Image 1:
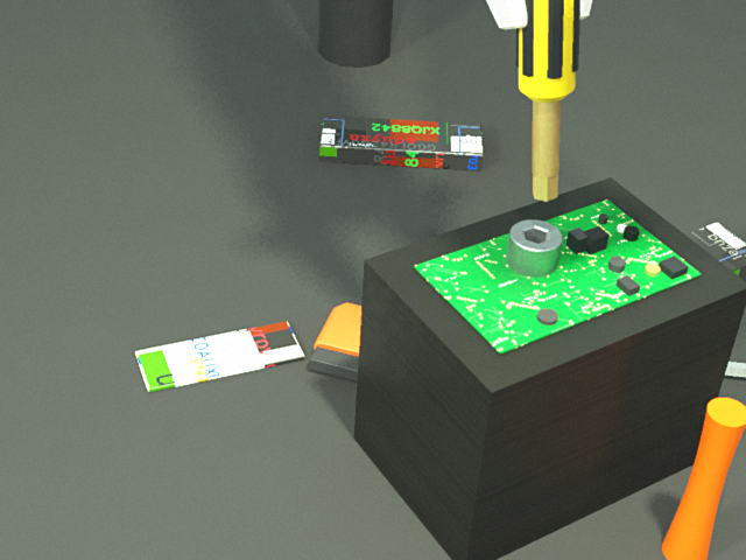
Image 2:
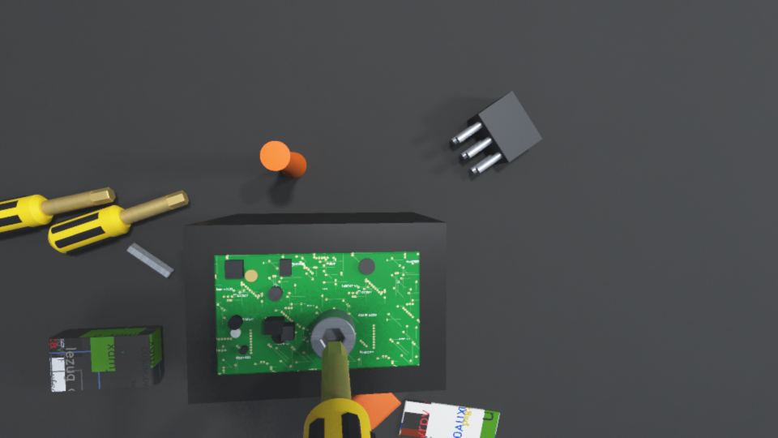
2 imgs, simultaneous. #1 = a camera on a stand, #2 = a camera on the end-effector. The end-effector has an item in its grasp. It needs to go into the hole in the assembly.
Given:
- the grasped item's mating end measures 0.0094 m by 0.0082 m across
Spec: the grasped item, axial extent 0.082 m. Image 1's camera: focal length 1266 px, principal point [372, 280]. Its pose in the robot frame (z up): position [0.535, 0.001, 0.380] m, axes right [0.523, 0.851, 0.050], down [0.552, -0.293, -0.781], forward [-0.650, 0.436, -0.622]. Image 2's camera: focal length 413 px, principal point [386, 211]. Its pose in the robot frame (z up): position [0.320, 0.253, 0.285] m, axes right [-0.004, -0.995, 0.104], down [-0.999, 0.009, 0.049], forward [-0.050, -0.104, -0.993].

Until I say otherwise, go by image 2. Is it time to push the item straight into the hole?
No. Swing the item's tail end 3° left and 8° closer to the camera, pivoting on its tip. Shift the item 0.9 mm left and 2.5 mm farther from the camera. Then slide it straight in.
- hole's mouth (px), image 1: [536, 234]
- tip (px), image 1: [545, 196]
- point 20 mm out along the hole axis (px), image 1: [543, 189]
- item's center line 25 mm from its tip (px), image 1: [546, 132]
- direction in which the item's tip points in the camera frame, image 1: [0.06, 0.84, 0.54]
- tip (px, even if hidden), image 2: [334, 350]
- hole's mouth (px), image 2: [333, 339]
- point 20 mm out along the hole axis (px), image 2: [331, 358]
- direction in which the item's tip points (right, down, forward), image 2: [-0.14, -0.20, 0.97]
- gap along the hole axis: 18.9 mm
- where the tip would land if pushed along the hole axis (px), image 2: [335, 333]
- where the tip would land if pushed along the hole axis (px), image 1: [538, 238]
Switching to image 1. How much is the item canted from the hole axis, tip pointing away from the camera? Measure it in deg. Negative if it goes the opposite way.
-5
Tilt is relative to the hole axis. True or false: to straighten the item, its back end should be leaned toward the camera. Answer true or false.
true
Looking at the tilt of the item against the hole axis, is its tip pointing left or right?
right
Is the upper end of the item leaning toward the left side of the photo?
Yes
